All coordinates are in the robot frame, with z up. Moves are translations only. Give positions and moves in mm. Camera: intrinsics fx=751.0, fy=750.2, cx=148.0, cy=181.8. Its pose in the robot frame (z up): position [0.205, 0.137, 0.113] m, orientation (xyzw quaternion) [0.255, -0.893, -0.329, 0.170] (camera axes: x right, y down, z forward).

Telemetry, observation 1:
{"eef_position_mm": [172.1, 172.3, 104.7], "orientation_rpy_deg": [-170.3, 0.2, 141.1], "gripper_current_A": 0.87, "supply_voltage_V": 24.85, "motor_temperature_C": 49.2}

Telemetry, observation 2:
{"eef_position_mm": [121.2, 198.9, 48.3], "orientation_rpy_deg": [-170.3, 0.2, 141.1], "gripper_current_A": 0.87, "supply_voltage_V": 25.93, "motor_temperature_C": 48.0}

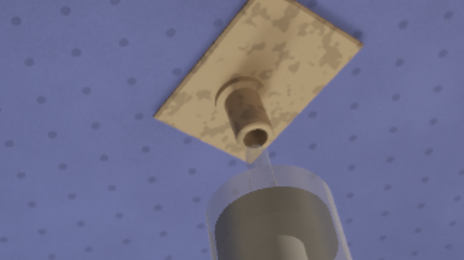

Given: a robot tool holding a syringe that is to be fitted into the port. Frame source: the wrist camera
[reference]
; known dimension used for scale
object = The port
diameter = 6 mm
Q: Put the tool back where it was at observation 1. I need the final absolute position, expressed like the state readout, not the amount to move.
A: [172.1, 172.3, 104.7]
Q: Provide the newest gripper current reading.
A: 0.87 A
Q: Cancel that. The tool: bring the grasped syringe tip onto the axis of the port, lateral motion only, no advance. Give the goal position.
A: [107.2, 207.2, 48.3]
